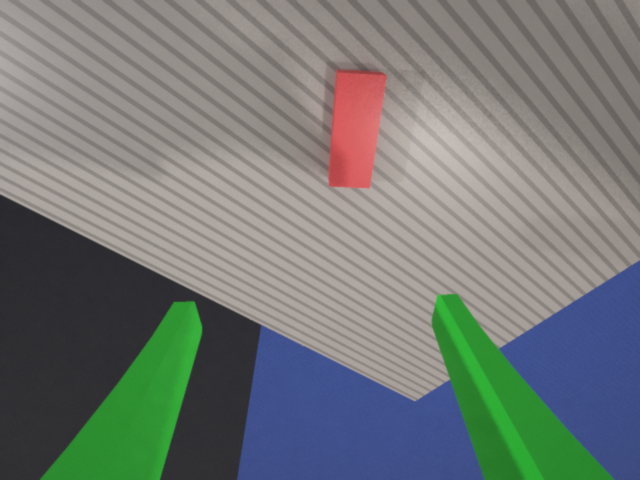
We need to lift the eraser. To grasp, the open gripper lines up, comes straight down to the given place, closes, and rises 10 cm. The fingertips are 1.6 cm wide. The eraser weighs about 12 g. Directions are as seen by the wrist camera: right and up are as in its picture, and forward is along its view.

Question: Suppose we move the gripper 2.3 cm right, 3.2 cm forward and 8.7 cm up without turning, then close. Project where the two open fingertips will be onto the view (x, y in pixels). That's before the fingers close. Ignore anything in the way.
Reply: [274, 109] and [461, 105]

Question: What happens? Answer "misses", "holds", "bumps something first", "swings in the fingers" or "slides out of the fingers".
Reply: misses

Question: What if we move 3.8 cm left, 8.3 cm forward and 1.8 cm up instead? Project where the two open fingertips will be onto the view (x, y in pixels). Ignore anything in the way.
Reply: [184, 254] and [325, 251]

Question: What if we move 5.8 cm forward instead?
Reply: [237, 290] and [398, 286]

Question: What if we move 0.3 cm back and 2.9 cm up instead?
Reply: [194, 234] and [437, 227]
